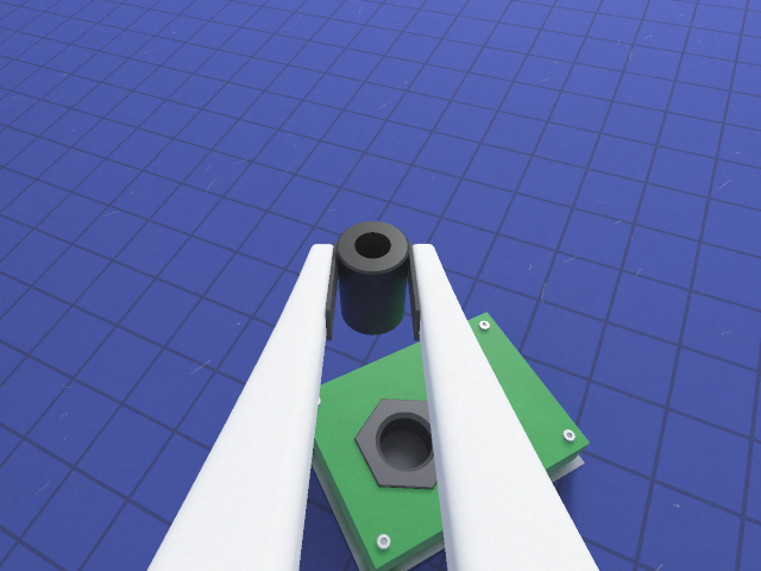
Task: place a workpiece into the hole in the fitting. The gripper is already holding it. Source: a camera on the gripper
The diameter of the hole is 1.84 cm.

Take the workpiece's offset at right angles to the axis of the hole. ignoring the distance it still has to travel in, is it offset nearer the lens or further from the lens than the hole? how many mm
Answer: further from the lens, 12.3 mm

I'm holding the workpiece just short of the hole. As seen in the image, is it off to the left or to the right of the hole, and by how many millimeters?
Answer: To the left, 16.3 mm

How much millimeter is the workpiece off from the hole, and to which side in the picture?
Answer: 16.3 mm to the left

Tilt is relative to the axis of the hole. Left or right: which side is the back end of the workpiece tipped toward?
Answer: Left

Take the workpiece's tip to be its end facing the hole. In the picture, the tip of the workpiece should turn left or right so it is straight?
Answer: left
